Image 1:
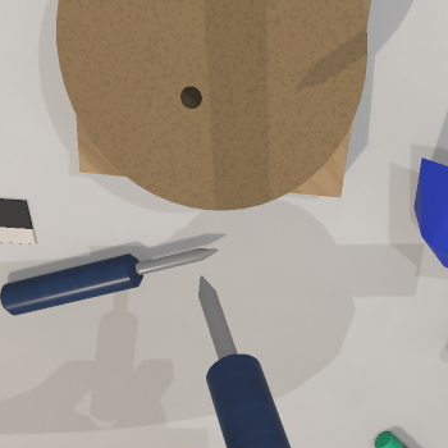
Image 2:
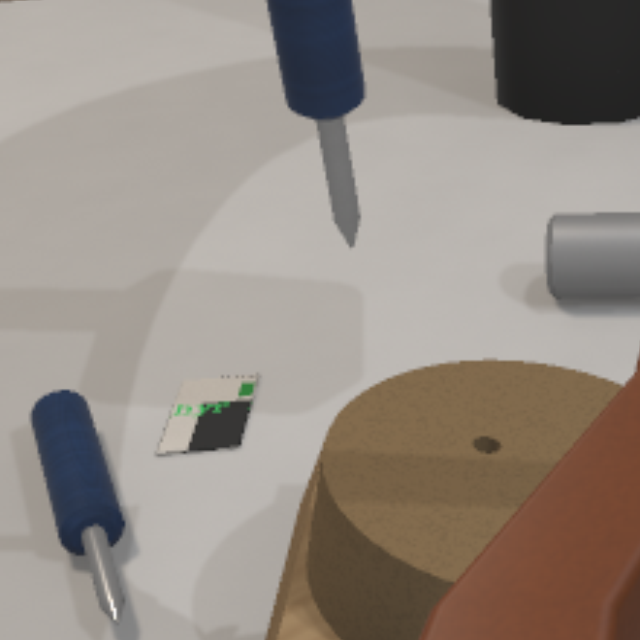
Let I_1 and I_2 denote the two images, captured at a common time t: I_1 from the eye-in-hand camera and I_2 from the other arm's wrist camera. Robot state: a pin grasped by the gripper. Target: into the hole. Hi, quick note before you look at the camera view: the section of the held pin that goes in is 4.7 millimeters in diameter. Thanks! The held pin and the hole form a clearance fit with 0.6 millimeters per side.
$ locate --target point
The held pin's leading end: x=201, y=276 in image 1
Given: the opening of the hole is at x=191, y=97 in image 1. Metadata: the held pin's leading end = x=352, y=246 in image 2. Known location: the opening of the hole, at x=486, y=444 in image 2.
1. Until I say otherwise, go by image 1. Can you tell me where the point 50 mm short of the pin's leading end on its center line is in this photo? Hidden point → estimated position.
x=250, y=425
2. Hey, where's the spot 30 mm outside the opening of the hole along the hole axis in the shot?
x=181, y=131
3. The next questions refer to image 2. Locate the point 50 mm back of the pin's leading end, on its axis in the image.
x=312, y=18
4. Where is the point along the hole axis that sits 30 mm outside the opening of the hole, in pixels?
x=511, y=316
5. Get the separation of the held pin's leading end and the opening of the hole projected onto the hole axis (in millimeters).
43.5 mm
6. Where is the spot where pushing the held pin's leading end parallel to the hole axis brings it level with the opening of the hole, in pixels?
x=322, y=446
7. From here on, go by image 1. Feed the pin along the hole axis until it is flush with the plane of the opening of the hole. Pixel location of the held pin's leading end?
x=211, y=210
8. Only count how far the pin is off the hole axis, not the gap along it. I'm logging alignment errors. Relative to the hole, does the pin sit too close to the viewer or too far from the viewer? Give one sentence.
It sits too far from the viewer.
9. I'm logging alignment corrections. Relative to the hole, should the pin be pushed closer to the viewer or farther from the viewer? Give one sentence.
It should be pushed closer to the viewer.
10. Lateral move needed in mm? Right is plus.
-12.4 mm
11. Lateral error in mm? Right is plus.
12.4 mm
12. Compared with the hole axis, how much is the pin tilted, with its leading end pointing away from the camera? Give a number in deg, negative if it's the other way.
-9
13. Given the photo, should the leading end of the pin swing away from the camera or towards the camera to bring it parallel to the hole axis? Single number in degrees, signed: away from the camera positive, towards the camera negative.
+9
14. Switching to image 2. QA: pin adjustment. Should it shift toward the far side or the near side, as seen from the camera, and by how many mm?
Far side, 7.3 mm
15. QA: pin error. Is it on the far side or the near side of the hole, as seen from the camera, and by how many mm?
Near side, 7.3 mm
